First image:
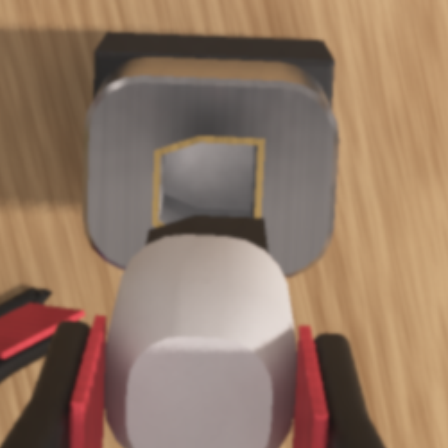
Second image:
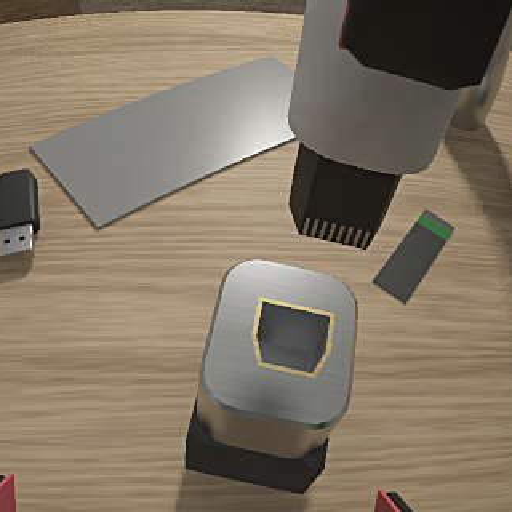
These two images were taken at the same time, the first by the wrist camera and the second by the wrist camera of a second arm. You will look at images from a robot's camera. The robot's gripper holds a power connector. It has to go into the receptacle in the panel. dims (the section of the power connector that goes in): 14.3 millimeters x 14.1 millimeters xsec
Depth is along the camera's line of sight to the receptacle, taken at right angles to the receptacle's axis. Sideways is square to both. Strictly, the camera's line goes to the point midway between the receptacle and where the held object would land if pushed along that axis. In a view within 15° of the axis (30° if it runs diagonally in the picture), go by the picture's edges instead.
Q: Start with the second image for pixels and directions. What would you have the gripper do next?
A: It's lined up and straight, so guide it straight in.
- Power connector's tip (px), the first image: (204, 270)
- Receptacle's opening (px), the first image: (207, 190)
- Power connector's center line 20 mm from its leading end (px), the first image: (201, 331)
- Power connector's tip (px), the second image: (335, 209)
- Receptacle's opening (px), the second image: (292, 337)
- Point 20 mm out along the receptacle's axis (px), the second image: (312, 280)
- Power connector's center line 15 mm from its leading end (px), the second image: (359, 132)
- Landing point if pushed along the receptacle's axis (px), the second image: (291, 337)
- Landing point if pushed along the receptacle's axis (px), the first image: (207, 189)
